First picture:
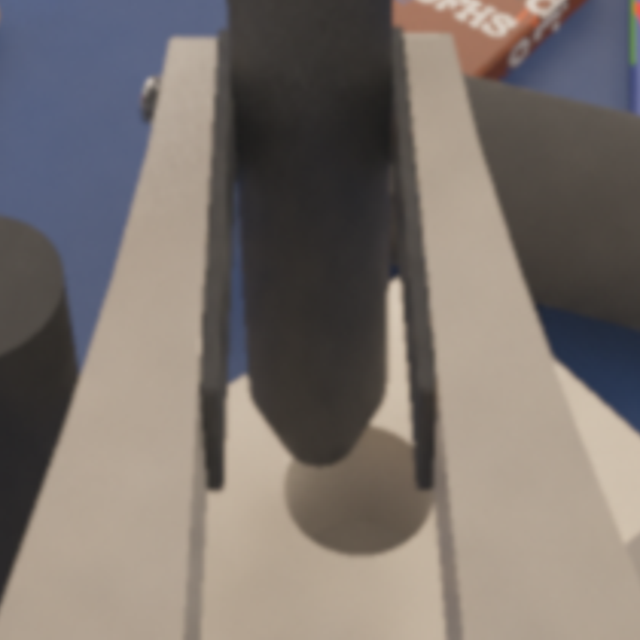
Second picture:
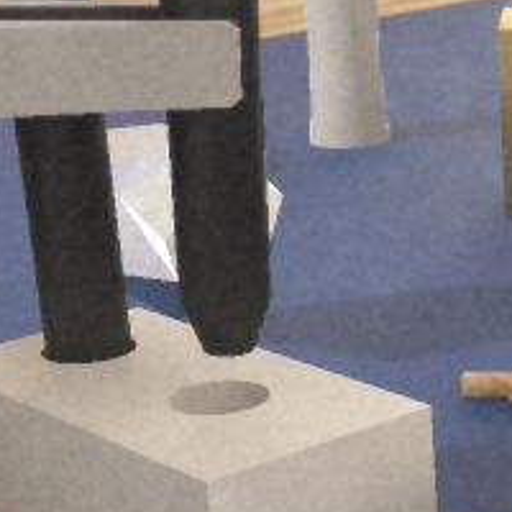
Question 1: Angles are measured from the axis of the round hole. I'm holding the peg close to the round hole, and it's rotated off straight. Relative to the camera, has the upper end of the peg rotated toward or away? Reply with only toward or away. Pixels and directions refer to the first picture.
away
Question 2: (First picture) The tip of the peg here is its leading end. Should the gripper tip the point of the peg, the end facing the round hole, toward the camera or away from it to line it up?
Away from it
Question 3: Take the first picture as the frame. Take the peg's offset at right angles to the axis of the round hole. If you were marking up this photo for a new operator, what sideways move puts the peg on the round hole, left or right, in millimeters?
Right, 3 mm
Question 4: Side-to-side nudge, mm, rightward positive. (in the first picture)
3 mm
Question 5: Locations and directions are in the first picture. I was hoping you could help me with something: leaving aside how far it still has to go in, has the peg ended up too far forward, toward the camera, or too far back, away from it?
back
